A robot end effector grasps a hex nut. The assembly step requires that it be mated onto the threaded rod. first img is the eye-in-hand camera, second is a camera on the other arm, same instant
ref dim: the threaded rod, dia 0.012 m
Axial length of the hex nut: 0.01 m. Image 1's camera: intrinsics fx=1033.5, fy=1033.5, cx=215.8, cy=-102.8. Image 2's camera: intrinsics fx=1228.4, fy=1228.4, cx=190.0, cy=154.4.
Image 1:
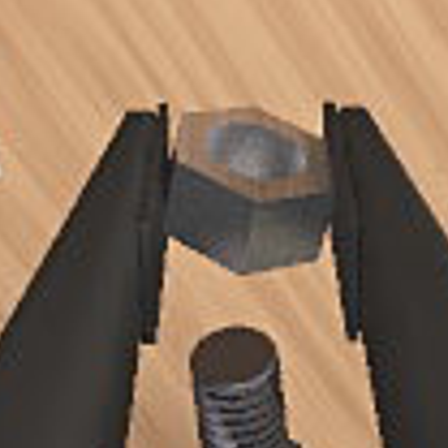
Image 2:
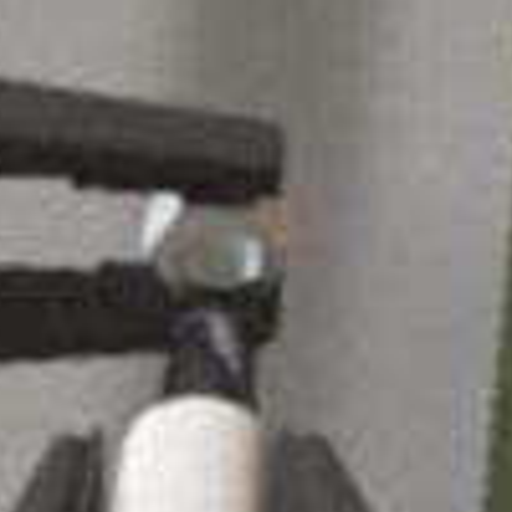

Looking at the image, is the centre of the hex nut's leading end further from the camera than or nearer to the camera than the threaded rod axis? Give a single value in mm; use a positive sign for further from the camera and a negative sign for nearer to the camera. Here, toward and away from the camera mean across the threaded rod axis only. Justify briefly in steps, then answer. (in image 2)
Image 2: leading end at [218, 257], threaded rod at [213, 347]
Image 1: leading end at [239, 221], threaded rod at [233, 354]
Let g be the gap along the axis, d the offset away from image 2's camera, and s the offset to the right in image 2
s ≈ -0.4 mm
In image 2 it looks 12.9 mm out along the axis: 0.53 g - 0.85 d = 12.9
In image 1 it looks 14.9 mm out along the axis: 0.77 g + 0.64 s = 14.9
Solving: g = 19.7 mm, d = -2.9 mm
Answer: -2.9
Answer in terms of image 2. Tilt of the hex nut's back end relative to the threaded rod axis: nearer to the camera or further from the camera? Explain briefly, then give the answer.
Leading end at [218, 257]
10 mm back along its center line: [221, 210]
If it were straight, that would be at [222, 226]
The difference has a component of 17.8 px nearer to the camera
At about 5.89 px/mm, that's 17.8 / 5.89 = 3.0 mm
Its back end leans asin(3.0 / 10) = 17° that way, so its leading end points further from the camera
Answer: nearer
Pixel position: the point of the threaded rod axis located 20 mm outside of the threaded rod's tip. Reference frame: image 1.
[216, 221]
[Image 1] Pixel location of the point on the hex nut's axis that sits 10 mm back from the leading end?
[255, 151]
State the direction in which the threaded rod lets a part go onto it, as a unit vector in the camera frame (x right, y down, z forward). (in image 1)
[0.11, 0.95, 0.28]
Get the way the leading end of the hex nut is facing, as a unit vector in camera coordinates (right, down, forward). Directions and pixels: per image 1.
[-0.20, 0.94, 0.29]
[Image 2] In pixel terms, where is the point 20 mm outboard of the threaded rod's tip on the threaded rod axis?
[220, 274]
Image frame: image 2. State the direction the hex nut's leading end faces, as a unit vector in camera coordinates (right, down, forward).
[-0.05, 0.65, -0.75]
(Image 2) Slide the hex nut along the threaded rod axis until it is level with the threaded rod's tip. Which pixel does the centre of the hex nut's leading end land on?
[211, 328]
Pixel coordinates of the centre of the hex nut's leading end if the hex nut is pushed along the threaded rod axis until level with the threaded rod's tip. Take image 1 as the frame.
[255, 353]
